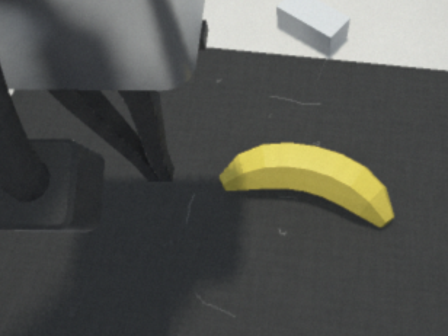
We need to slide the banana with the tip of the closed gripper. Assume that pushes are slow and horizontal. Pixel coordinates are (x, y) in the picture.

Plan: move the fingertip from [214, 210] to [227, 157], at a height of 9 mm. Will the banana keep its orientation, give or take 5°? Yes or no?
No
